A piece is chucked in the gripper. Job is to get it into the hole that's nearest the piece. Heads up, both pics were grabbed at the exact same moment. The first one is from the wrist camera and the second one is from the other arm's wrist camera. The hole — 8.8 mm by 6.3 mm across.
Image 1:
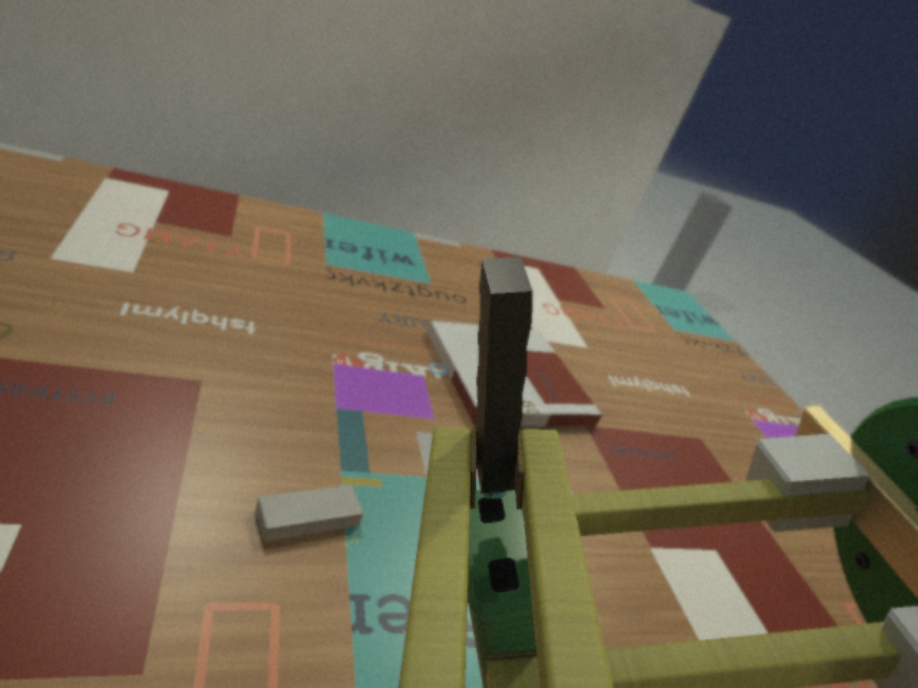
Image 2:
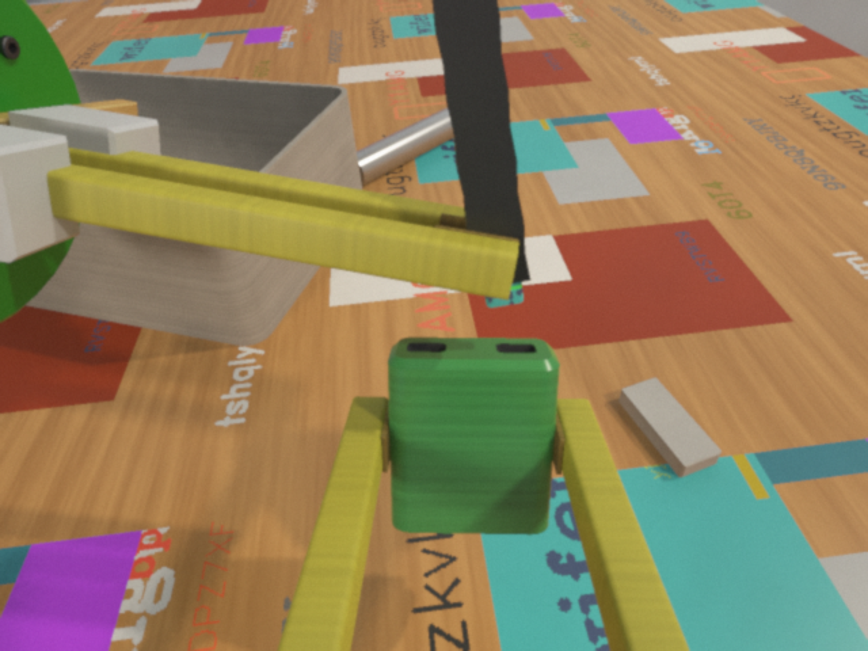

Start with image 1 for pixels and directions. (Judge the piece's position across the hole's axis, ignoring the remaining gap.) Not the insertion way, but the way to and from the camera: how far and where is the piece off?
3.0 mm too close to the camera

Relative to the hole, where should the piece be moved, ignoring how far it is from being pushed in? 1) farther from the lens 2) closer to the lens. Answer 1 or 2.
1

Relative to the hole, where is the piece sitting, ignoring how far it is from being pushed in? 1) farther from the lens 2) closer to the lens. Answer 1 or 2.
2

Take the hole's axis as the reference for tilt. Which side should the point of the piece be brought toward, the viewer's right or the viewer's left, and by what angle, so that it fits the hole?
The viewer's right, 6°

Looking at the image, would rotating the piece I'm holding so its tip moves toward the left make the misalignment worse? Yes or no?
Yes

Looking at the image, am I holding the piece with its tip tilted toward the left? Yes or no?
Yes

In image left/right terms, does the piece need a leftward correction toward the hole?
Yes

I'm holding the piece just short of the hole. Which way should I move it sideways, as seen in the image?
Left.

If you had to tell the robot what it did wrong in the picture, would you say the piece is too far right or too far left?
I'd say it's too far right.

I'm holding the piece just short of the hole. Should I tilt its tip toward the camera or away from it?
Toward the camera.

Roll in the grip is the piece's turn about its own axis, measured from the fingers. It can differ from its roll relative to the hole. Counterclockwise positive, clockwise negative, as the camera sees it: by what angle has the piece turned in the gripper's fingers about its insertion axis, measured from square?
9°

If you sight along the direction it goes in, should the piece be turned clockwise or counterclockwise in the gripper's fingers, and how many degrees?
Clockwise, 9 degrees

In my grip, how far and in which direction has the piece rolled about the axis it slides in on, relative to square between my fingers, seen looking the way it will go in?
9° counterclockwise
